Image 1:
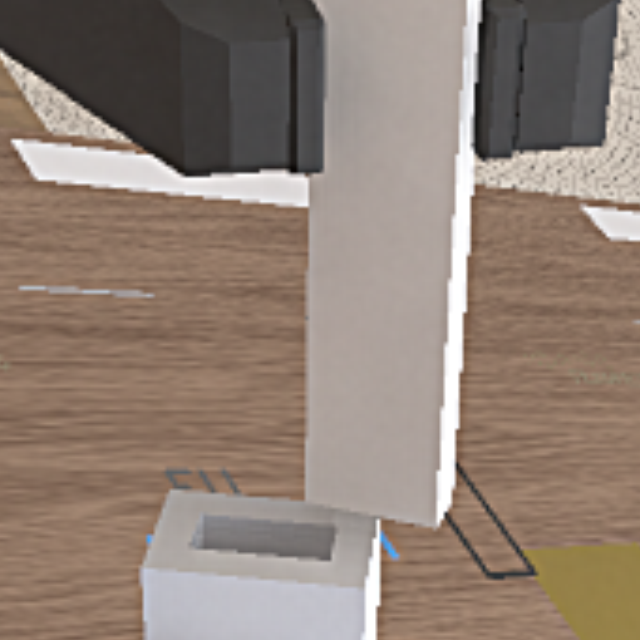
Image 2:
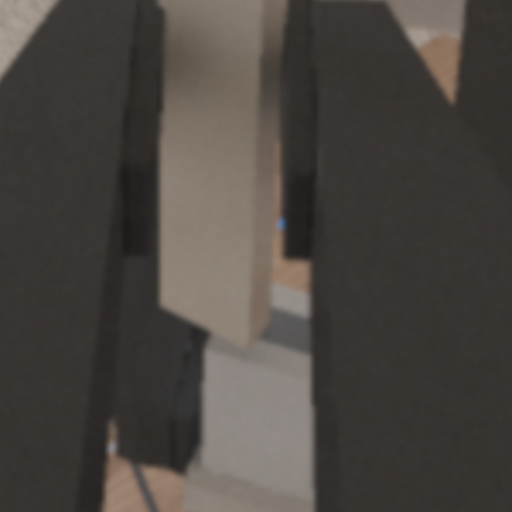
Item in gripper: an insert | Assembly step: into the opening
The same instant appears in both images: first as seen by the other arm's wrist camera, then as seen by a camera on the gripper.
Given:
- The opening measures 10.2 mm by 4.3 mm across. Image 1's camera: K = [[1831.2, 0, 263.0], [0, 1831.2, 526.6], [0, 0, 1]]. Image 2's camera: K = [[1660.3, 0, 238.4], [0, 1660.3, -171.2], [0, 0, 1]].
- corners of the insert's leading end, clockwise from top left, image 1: [323, 474], [451, 500], [436, 528], [305, 501]
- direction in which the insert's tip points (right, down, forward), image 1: [0.00, 0.83, 0.56]
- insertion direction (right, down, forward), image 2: [-0.03, 0.85, 0.53]
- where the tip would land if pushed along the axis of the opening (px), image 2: [214, 329]
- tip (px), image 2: [214, 313]
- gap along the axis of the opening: 2.3 mm
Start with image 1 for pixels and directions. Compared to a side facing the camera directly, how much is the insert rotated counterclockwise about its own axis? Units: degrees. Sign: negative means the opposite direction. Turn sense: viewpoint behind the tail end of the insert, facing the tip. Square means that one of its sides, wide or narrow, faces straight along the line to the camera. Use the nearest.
-17
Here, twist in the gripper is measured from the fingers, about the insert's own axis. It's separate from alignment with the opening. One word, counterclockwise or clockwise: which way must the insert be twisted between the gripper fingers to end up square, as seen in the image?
counterclockwise
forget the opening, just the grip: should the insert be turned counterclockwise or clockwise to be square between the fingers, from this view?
counterclockwise
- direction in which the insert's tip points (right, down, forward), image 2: [-0.02, 0.84, 0.55]
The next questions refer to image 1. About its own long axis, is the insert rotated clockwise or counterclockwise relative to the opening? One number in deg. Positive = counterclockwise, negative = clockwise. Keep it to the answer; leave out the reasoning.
-12
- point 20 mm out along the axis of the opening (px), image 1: [263, 290]
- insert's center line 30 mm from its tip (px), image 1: [393, 102]
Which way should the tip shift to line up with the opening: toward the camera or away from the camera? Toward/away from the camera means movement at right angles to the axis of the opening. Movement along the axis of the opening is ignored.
toward
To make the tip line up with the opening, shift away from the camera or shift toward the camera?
toward
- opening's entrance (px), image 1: [264, 537]
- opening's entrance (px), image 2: [301, 333]
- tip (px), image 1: [378, 500]
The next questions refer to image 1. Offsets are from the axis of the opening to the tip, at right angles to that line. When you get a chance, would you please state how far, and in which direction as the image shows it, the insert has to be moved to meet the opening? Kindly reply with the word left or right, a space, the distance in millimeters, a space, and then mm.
left 8.2 mm
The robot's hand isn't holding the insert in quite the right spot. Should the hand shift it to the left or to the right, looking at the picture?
It should shift it to the left.
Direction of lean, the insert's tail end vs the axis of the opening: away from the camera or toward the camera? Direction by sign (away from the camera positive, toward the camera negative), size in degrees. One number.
1
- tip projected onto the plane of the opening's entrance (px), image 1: [377, 526]
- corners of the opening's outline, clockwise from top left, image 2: [258, 302], [358, 332], [345, 366], [243, 335]
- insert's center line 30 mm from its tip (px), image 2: [220, 75]
